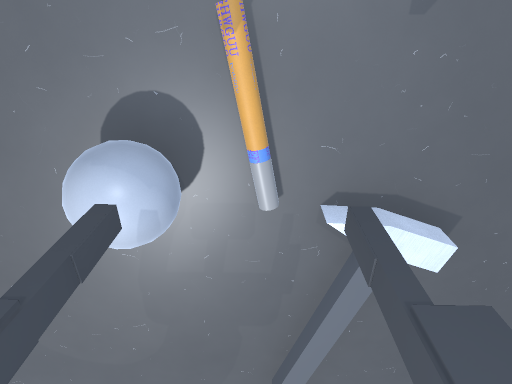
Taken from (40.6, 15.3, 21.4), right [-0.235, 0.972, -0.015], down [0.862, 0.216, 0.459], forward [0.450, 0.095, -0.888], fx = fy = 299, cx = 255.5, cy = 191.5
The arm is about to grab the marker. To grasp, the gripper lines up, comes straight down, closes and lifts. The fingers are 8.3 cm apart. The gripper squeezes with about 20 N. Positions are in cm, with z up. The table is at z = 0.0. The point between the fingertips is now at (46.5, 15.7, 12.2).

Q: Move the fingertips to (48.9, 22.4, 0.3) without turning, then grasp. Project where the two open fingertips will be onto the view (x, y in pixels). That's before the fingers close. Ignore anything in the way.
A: (270, 179) and (377, 180)

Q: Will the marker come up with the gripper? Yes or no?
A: No
